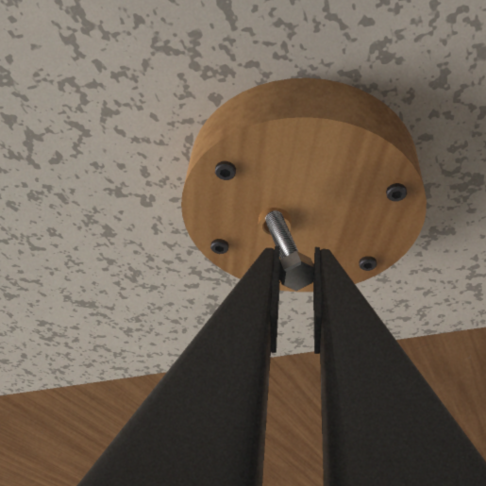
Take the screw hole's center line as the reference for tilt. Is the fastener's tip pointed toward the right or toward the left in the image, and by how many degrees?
Toward the left, 14°
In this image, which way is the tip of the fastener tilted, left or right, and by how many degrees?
Left, 14 degrees
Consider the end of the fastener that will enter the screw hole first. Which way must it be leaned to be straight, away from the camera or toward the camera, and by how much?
Toward the camera, 14°
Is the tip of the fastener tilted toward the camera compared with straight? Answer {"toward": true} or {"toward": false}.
{"toward": false}
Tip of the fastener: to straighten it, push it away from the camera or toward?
Toward
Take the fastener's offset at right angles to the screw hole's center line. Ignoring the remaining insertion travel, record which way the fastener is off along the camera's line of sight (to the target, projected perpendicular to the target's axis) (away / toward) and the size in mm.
Toward, 11.2 mm
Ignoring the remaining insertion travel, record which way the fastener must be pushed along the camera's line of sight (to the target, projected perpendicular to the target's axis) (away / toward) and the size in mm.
Away, 11.2 mm
